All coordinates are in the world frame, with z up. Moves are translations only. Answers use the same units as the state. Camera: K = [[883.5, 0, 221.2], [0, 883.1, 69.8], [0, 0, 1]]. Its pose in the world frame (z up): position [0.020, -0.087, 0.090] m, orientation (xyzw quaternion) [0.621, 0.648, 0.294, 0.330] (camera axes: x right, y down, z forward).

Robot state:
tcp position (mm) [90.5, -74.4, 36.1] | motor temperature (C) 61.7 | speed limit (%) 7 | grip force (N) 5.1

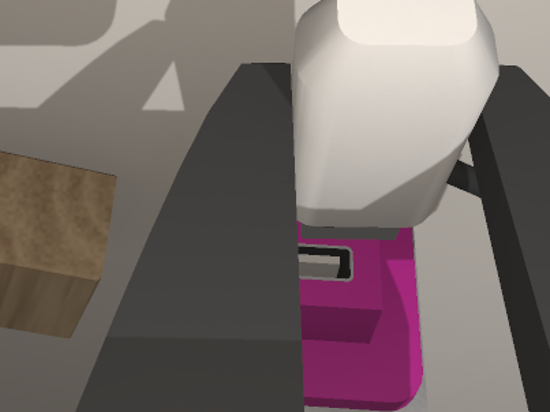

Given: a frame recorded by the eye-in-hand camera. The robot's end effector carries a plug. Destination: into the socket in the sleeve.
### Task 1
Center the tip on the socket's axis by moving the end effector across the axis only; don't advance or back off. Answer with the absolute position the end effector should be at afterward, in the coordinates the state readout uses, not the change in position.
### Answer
[90.5, -76.4, 27.4]
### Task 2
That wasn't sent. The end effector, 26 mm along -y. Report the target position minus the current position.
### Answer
[0.0, -26.0, 0.0]
